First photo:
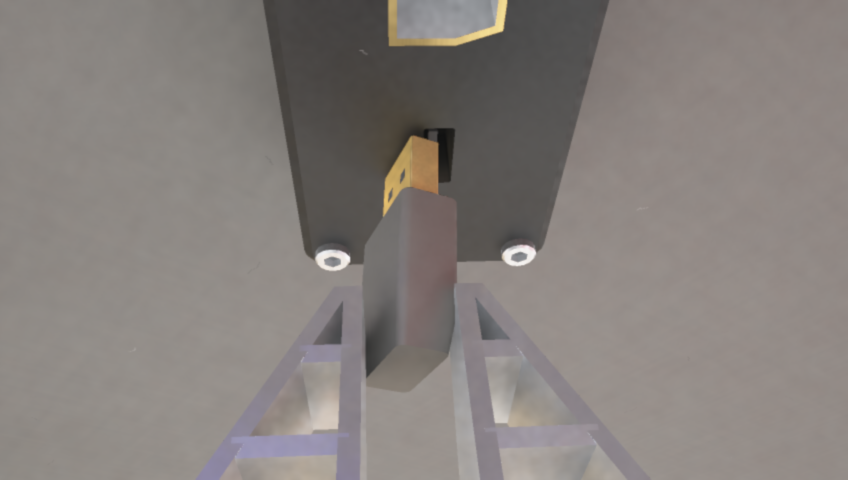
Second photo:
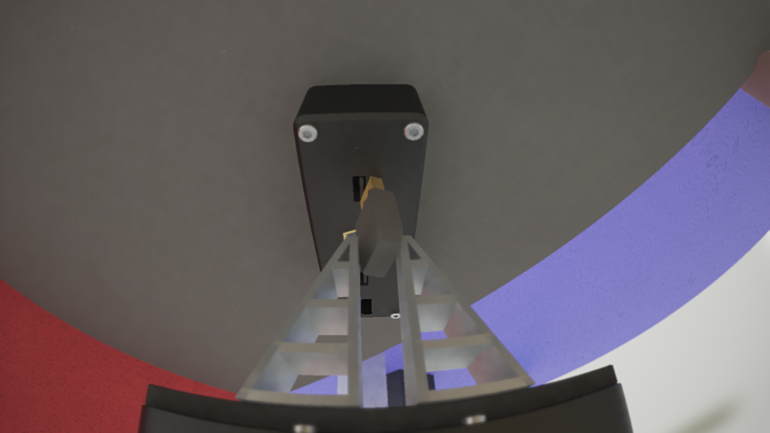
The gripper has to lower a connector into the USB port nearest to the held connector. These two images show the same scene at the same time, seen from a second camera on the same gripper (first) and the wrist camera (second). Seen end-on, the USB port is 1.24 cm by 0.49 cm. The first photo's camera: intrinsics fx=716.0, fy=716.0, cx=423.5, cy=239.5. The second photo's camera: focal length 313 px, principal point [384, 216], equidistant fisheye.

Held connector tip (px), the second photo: [370, 190]

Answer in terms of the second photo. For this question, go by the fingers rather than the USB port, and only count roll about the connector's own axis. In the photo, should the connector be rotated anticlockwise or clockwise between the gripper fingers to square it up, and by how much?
It should be rotated 21° anticlockwise between the fingers.

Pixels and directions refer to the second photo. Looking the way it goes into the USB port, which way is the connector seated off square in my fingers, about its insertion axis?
Clockwise
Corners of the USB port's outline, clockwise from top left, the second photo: [352, 176], [365, 175], [366, 201], [353, 201]
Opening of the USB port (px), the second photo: [359, 189]
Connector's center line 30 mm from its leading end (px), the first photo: [404, 331]

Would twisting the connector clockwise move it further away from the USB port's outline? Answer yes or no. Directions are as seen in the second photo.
Yes

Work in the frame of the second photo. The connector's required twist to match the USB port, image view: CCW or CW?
CCW
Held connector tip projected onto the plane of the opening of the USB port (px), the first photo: [410, 157]
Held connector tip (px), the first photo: [410, 160]
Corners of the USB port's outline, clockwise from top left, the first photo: [423, 128], [455, 127], [450, 182], [421, 183]

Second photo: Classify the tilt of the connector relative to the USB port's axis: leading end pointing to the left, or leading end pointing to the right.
Left
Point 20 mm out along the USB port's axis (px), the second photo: [358, 227]
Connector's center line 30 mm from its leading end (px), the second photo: [379, 246]

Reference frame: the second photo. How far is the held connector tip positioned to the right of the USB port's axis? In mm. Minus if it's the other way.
4

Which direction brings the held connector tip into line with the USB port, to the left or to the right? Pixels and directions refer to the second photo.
Left
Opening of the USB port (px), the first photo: [437, 156]
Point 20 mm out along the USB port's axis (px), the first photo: [447, 256]
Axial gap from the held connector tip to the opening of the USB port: 1 mm

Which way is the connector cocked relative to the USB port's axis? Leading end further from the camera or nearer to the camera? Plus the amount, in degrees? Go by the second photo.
Further, 5 deg
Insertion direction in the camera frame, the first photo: [-0.06, -0.79, 0.61]
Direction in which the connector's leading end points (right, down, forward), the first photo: [0.02, -0.84, 0.55]
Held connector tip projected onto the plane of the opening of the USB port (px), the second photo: [370, 188]
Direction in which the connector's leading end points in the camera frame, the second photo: [-0.12, -0.63, 0.77]

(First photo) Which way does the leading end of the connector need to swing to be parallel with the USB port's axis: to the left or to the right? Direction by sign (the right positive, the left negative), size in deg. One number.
-4

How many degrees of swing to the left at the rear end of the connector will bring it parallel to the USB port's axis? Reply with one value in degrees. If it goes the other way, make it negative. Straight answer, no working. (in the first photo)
-4
